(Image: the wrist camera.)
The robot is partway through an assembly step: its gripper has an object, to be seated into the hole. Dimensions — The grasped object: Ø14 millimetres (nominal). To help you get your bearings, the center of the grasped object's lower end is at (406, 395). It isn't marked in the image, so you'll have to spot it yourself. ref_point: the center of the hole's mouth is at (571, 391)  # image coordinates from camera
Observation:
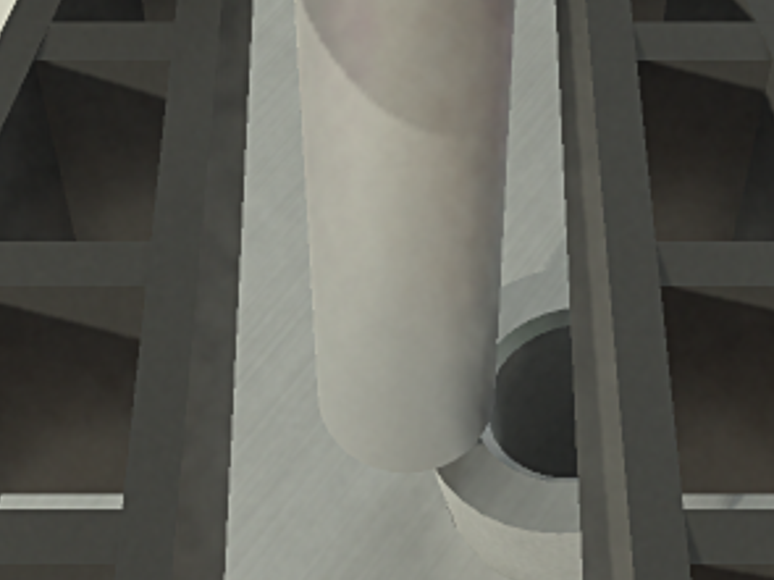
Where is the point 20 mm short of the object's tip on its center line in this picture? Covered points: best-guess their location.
(405, 252)
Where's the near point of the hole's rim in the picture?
(599, 464)
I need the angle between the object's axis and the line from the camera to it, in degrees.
30
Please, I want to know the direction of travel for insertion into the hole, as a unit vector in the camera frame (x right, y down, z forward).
[0.23, 0.77, 0.60]
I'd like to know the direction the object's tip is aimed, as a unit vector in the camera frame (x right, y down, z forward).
[0.00, 0.72, 0.69]
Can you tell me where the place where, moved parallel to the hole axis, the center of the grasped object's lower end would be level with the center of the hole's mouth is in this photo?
(416, 421)
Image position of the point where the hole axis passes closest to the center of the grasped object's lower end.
(563, 364)
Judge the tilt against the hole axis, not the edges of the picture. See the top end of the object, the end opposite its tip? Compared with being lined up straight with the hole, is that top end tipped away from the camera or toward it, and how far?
Toward the camera, 9 degrees.
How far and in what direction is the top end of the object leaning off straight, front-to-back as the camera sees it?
9° toward the camera
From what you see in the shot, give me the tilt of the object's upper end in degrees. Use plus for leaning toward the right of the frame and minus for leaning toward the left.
11°
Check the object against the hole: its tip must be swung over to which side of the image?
Right
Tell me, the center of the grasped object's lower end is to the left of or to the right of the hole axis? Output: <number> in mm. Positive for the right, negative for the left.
-12.5
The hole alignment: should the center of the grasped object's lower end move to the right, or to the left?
right
